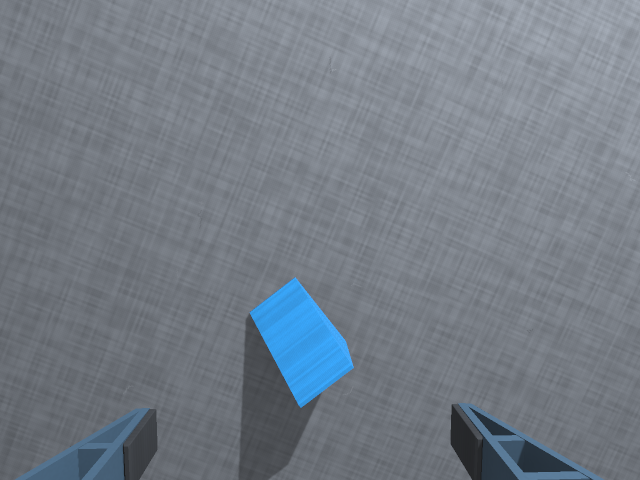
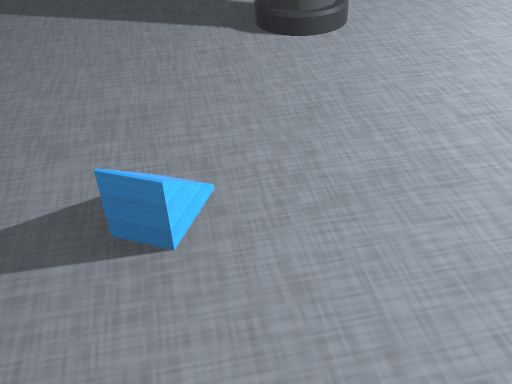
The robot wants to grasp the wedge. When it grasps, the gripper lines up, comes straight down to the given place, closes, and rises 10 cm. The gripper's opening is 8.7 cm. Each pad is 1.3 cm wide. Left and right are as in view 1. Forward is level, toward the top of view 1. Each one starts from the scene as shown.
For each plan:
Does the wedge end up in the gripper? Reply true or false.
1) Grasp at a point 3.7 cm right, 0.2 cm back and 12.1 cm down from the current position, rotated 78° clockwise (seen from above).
false
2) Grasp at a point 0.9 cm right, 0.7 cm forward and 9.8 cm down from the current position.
false
